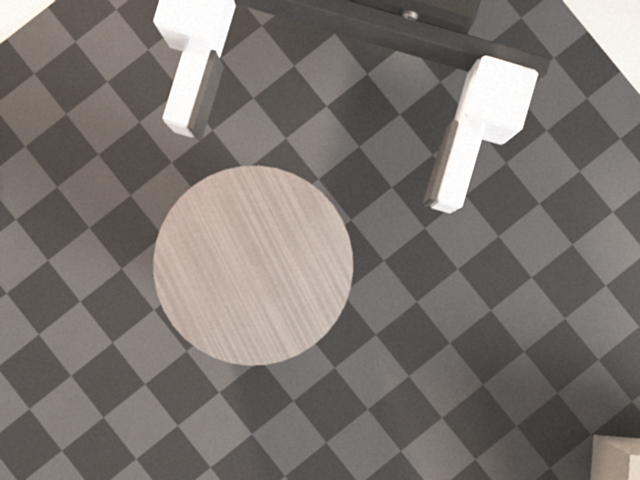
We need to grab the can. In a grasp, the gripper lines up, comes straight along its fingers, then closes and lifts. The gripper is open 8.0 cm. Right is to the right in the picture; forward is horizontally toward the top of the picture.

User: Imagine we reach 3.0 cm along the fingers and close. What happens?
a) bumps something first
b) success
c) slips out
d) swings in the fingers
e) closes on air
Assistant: b
